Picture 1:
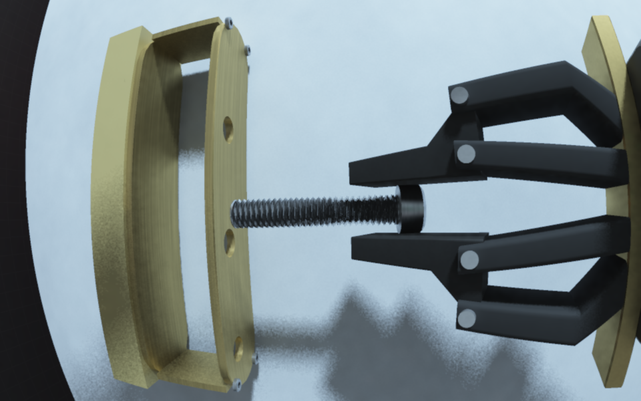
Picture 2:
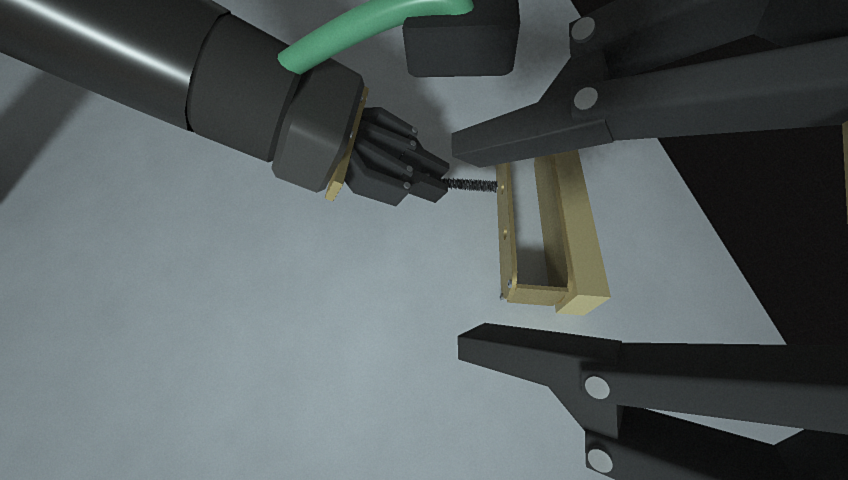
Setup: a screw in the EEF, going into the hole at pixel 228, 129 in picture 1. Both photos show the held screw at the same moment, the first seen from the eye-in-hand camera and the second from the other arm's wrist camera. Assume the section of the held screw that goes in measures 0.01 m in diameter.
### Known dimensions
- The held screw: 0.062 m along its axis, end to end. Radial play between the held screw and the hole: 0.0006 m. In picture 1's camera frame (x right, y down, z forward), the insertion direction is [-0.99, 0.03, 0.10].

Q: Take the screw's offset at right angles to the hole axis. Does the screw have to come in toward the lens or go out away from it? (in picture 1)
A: out

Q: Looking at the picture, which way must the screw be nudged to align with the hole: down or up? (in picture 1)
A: Up

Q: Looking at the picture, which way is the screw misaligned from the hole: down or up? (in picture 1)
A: Down

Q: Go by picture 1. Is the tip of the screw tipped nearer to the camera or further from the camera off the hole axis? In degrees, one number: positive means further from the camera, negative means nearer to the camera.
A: 0
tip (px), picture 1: (234, 214)
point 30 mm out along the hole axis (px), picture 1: (301, 123)
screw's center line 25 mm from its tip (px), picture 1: (307, 212)
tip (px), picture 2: (496, 186)
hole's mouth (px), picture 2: (505, 233)
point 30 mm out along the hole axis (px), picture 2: (466, 230)
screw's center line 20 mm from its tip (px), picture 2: (471, 185)
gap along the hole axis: 8.2 mm
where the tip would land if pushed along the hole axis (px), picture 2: (507, 187)
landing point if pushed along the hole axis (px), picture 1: (213, 214)

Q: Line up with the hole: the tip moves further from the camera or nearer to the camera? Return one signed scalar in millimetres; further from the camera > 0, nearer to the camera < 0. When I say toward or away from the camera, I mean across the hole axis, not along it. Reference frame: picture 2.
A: -8.6

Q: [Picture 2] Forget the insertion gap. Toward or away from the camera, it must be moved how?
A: Toward the camera
